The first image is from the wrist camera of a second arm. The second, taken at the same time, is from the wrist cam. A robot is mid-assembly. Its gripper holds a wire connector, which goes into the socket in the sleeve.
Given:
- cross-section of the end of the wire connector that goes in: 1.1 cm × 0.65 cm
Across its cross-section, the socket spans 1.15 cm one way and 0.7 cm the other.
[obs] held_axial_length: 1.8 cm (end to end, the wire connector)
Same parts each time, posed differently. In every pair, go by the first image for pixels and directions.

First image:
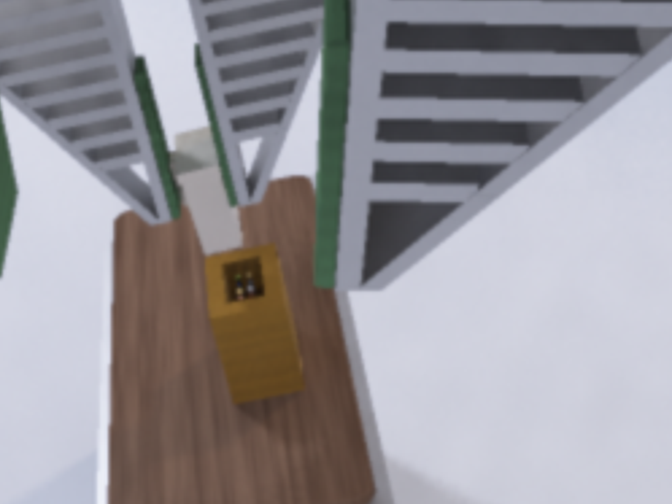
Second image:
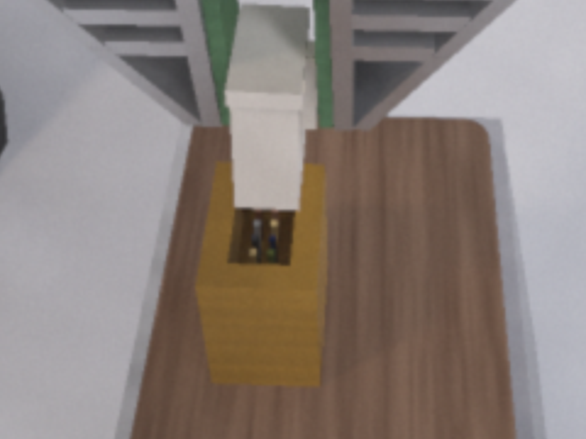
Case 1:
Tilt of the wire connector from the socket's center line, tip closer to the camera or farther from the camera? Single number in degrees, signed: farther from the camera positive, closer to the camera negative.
+1
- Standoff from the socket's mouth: 10.1 mm

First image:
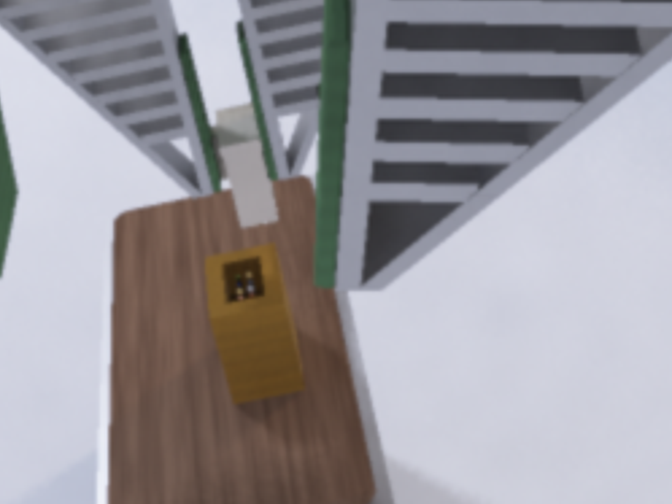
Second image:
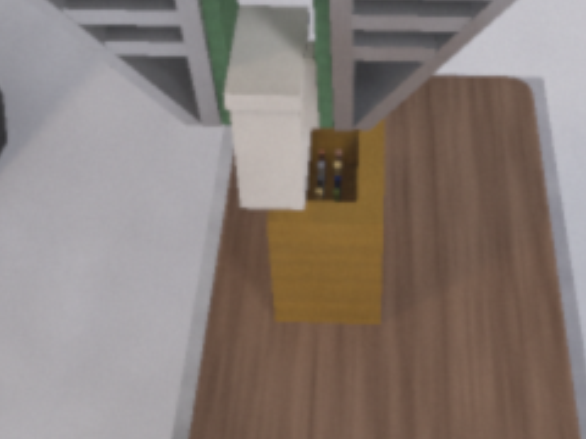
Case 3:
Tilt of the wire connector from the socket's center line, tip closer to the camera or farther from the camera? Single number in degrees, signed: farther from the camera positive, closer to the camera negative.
0
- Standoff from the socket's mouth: 8.5 mm

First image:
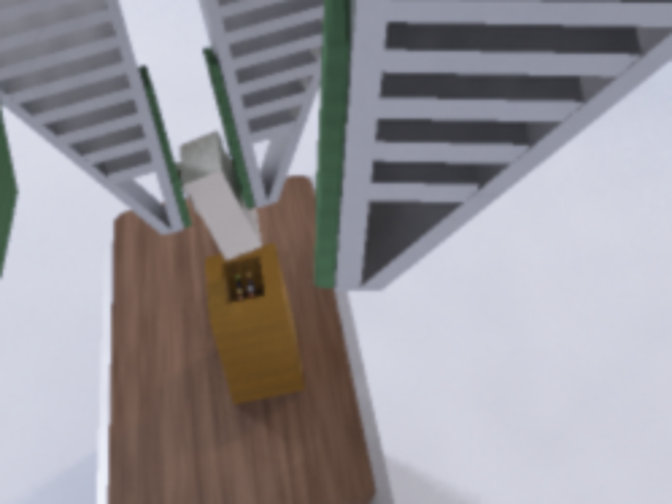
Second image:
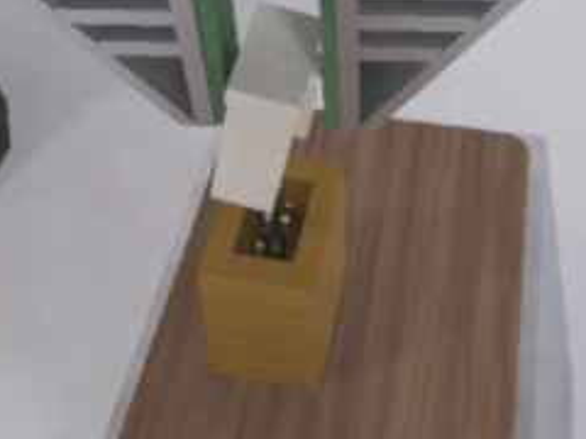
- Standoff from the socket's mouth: 8.9 mm

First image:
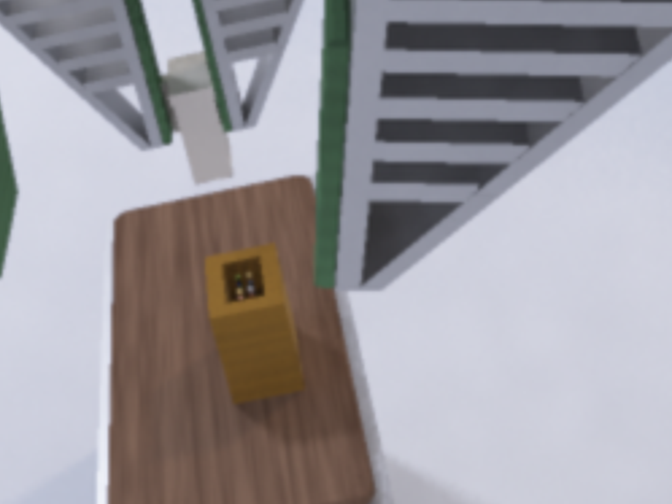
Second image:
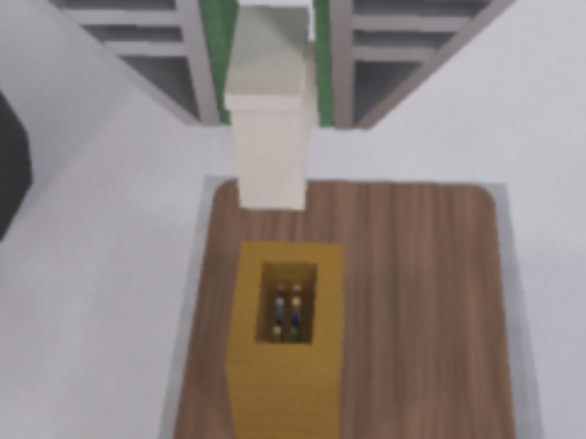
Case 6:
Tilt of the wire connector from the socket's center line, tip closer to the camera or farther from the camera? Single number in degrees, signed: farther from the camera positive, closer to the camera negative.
0
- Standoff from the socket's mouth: 24.7 mm

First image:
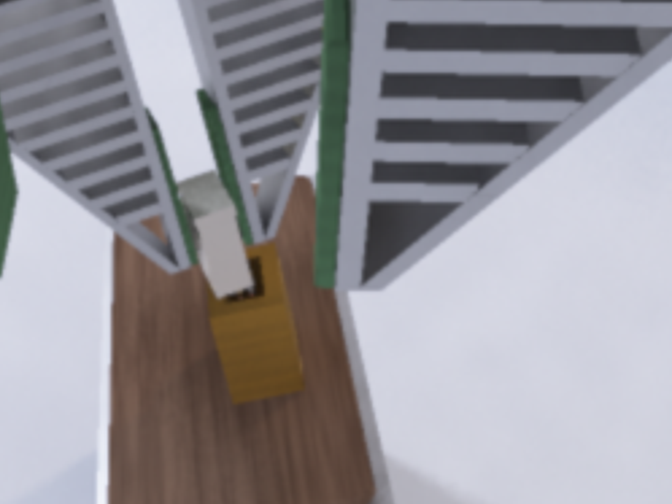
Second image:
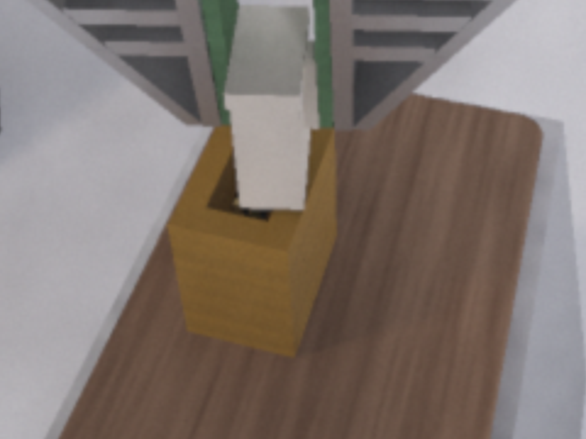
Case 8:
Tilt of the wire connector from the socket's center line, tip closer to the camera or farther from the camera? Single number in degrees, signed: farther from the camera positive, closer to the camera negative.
0
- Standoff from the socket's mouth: 1.6 mm
